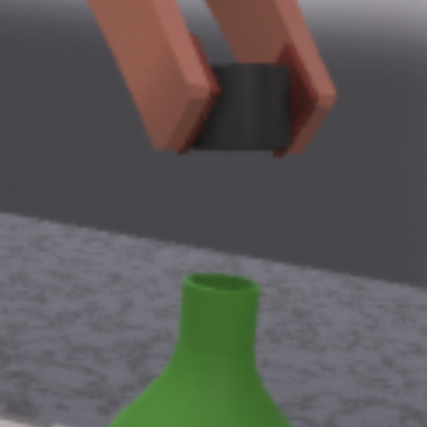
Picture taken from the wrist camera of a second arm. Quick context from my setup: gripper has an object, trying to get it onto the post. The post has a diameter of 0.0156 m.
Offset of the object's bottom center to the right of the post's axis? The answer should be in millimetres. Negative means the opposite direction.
+0.7
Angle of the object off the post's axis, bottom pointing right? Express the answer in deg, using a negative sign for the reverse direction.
+7
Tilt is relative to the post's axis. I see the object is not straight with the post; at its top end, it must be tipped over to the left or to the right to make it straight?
It must be tipped to the right.
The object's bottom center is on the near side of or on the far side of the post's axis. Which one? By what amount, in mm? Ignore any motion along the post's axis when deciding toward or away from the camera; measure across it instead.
Unclear from this view: somewhere between 7.0 mm to the near side and 6.0 mm to the far side. A closer look or another angle would help.
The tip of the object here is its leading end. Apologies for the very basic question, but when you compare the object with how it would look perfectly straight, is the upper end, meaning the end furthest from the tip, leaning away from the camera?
Yes
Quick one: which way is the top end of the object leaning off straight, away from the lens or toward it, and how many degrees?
Away from the lens, 5°
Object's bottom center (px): (239, 148)
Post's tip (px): (222, 281)
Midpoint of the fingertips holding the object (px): (249, 127)
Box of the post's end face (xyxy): [183, 272, 261, 291]
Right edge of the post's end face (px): (261, 285)
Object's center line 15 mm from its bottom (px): (238, 73)
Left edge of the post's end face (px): (183, 277)
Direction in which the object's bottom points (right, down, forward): [0.01, 1.00, 0.00]
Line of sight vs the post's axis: 77°
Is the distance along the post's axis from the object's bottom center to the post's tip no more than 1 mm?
No
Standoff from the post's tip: 27.2 mm
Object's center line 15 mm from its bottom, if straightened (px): (247, 73)
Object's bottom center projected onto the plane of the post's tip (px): (225, 283)
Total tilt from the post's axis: 8°
